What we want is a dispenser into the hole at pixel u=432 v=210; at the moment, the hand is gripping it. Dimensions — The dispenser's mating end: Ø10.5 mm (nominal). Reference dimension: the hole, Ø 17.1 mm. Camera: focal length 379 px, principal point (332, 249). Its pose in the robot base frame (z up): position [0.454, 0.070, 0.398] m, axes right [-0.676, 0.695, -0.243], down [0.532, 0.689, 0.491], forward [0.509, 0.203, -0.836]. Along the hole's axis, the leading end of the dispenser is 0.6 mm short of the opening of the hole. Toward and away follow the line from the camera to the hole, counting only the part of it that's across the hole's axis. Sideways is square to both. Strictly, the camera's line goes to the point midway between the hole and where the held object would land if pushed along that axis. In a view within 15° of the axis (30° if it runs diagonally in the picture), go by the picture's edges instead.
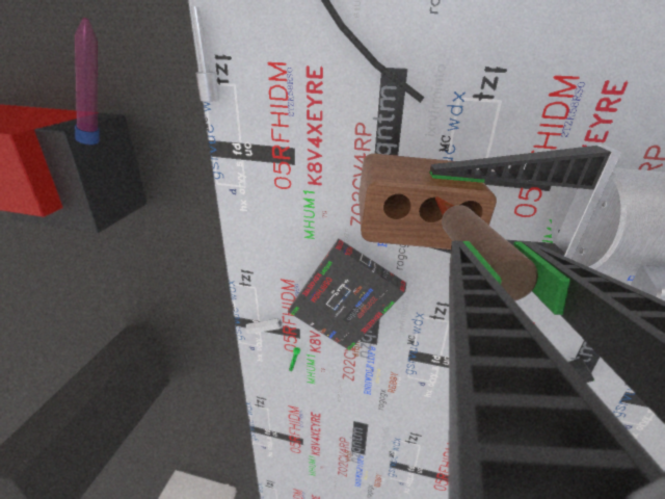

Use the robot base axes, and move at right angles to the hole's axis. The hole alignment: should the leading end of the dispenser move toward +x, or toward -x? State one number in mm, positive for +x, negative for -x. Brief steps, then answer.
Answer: Move to the right ≈ -5.3 mm, along [-0.95, 0.23, -0.19]
Move further from the camera ≈ 6.2 mm, along [0.25, 0.96, -0.10]
x: -5.3 × -0.95 + 6.2 × 0.25 = 6.6 mm
Answer: 6.6

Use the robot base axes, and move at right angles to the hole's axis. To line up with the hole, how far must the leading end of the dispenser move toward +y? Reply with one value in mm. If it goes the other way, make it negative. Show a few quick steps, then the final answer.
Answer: Move to the right ≈ -5.3 mm, along [-0.95, 0.23, -0.19]
Move further from the camera ≈ 6.2 mm, along [0.25, 0.96, -0.10]
y: -5.3 × 0.23 + 6.2 × 0.96 = 4.7 mm
Answer: 4.7

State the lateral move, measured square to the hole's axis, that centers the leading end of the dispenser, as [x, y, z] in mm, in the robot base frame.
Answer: [6.7, 4.7, 0.4]

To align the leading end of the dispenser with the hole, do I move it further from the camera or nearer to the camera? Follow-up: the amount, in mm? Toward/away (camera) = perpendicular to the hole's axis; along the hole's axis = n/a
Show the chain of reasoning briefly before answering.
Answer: Tip at (437, 198), hole at (432, 210)
Gap along the axis ≈ 0.6 mm
Pushed straight in, it lands at (436, 197)
Its miss has a component of 9.1 px nearer to the camera
Scale that way ≈ 1.47 px/mm
Offset = 9.1 / 1.47 = 6.2 mm
Answer: further, 6.2 mm

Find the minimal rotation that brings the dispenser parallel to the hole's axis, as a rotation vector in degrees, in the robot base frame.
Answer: [-9, 6, -2]

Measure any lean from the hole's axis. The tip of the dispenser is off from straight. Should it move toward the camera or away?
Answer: toward

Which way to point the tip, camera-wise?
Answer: Toward the camera.
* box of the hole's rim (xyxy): [419, 197, 446, 222]
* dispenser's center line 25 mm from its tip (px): (445, 207)
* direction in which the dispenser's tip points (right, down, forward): [0.08, -0.32, 0.94]
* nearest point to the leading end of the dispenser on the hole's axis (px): (433, 210)
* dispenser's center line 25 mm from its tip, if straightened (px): (446, 215)
